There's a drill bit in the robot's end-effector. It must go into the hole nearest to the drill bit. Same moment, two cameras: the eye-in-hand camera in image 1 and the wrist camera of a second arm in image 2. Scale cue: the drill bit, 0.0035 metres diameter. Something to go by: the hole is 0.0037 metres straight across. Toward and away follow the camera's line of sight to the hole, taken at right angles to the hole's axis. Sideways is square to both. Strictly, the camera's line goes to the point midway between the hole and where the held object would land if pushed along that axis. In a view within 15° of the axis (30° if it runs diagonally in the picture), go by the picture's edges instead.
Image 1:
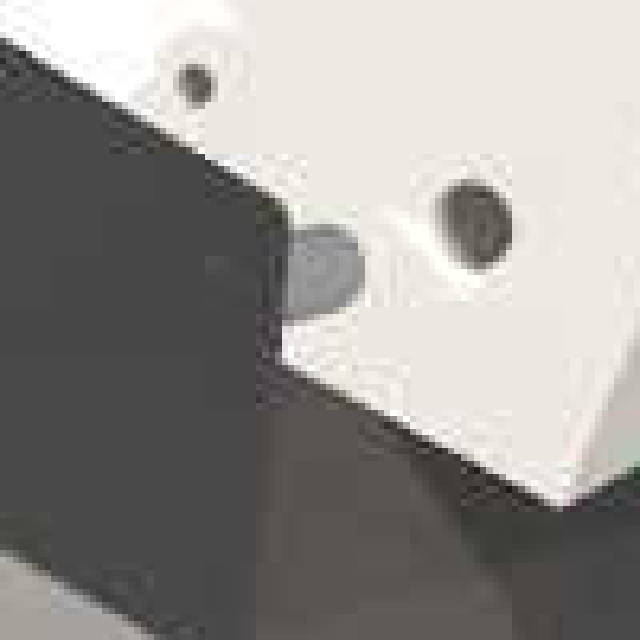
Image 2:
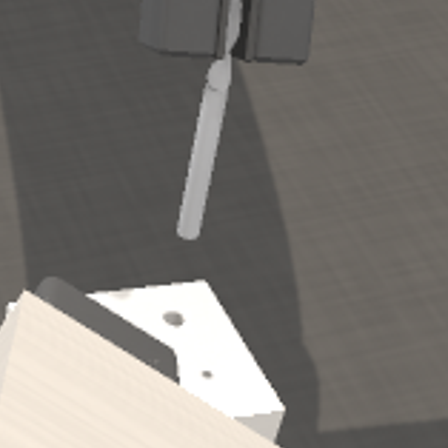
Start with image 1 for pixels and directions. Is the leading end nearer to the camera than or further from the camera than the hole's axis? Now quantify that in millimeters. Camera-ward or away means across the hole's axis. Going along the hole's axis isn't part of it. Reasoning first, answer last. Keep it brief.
Image 1: leading end at (328, 267), hole at (470, 226)
Image 2: leading end at (187, 233), hole at (174, 318)
Let g be the gap along the axis, d the offset away from image 1's camera, and s the offset downward in image 1
s ≈ -0.5 mm
In image 1 it looks 5.8 mm out along the axis: 0.39 g + 0.92 d = 5.8
In image 2 it looks 13.6 mm out along the axis: 0.78 g - 0.15 d + 0.61 s = 13.6
Solving: g = 17.6 mm, d = -1.2 mm
So: Nearer, 1.2 mm

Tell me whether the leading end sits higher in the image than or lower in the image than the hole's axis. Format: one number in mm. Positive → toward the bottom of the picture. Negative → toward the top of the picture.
-0.5

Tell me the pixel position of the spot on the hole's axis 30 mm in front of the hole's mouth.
(177, 336)

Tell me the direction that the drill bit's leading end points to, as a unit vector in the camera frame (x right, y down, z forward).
[0.35, -0.03, 0.93]

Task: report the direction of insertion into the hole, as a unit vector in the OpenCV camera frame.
[0.36, -0.07, 0.93]

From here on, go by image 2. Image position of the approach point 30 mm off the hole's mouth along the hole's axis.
(210, 170)

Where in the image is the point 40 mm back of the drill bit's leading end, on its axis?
(232, 11)

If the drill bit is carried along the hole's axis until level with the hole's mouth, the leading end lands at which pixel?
(167, 317)

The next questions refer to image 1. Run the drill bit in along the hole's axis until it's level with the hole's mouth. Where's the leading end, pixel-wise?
(487, 208)

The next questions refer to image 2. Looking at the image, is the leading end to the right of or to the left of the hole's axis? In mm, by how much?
Left, 1.1 mm

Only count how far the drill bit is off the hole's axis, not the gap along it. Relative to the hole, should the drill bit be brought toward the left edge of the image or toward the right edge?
It should be brought toward the right edge.

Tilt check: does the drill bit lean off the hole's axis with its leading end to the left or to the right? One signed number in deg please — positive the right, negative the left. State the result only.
2

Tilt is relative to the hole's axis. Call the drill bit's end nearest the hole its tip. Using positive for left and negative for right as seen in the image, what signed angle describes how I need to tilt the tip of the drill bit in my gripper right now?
2°
